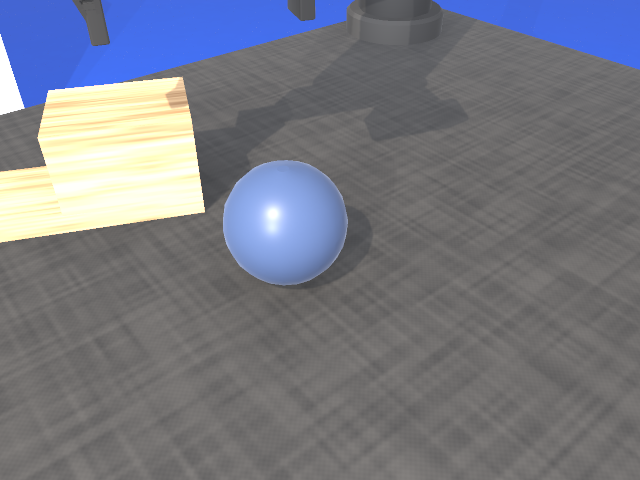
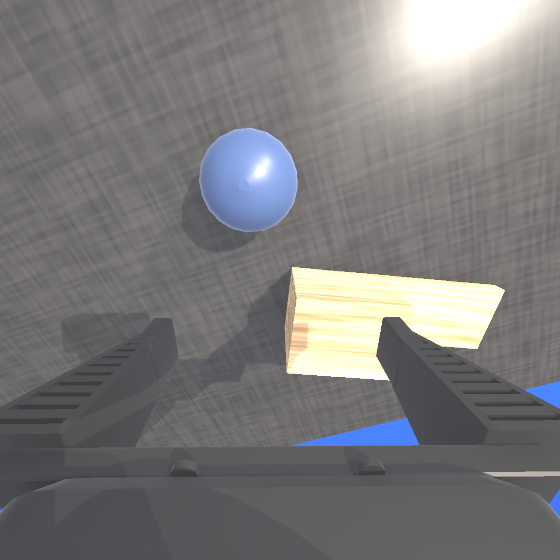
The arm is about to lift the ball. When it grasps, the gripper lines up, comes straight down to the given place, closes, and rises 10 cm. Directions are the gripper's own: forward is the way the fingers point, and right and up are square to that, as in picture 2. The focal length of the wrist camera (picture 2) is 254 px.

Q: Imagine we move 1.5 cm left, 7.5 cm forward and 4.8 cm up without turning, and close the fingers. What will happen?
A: It's held firmly, and lifts cleanly.

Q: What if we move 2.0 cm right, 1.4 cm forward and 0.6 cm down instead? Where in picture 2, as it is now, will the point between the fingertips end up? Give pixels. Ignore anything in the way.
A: (320, 329)

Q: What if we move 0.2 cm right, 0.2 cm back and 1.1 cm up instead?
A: (283, 317)

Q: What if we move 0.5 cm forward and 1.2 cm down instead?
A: (277, 352)

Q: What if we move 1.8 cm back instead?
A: (277, 369)

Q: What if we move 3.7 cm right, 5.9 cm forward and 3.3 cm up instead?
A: (341, 229)

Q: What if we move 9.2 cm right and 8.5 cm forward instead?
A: (405, 267)

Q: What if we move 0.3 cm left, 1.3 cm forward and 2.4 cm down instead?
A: (271, 363)

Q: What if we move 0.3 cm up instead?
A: (277, 331)
